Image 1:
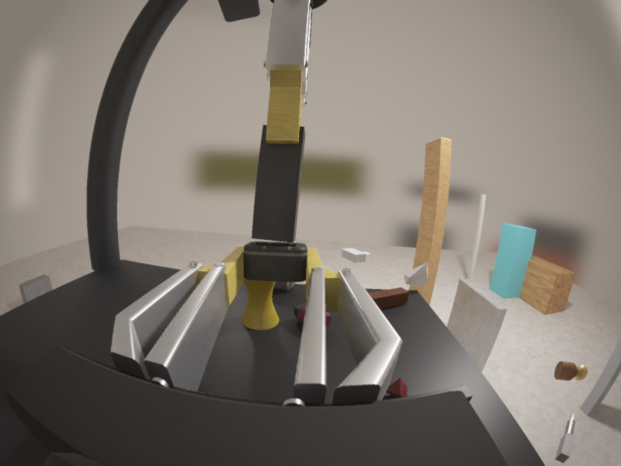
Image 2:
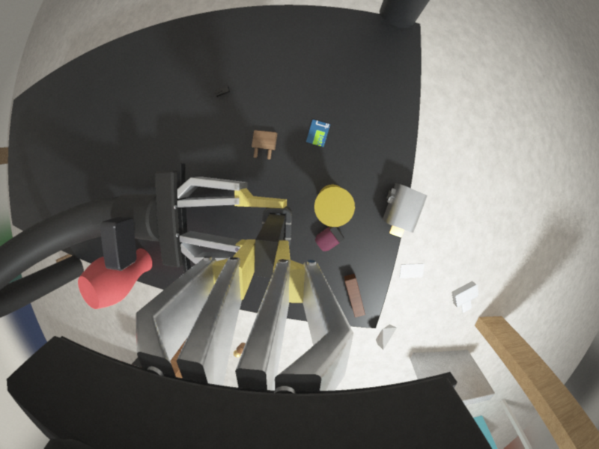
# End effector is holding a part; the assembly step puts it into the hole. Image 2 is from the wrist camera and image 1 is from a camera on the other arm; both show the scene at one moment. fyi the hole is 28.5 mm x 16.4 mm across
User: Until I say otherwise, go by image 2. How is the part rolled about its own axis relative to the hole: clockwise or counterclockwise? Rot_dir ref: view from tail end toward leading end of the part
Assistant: clockwise
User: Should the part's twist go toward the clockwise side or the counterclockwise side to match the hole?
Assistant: counterclockwise
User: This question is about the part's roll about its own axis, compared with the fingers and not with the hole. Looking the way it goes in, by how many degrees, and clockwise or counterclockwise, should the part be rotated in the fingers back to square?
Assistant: It should be rotated 4° counterclockwise back to square.
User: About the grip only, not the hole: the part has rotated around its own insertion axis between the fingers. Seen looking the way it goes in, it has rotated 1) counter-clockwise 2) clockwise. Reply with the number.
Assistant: 2
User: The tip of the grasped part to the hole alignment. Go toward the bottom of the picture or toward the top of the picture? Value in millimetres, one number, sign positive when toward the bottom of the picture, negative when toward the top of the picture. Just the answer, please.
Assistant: 0
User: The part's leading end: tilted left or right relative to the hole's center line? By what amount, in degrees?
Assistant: 1° right
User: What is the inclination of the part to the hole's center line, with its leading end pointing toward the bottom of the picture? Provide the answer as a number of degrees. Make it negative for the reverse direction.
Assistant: -3
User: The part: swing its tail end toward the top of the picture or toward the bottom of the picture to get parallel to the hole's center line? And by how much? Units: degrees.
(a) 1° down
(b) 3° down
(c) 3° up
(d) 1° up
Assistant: c
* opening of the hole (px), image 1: (274, 244)
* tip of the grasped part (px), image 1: (274, 239)
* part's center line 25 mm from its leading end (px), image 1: (277, 202)
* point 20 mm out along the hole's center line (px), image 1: (274, 214)
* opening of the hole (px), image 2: (276, 227)
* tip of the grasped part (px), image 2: (276, 228)
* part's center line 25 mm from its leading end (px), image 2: (273, 236)
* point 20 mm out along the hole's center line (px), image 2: (275, 232)
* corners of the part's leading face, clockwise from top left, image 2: (269, 214), (285, 215), (283, 242), (267, 240)
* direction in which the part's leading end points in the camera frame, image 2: [0.01, -0.27, 0.96]
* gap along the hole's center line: 3 mm
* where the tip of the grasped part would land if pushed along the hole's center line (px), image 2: (276, 227)
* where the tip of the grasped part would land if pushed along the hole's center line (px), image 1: (274, 244)
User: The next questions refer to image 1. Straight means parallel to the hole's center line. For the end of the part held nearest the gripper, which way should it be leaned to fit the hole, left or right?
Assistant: left
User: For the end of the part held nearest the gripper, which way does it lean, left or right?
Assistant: right
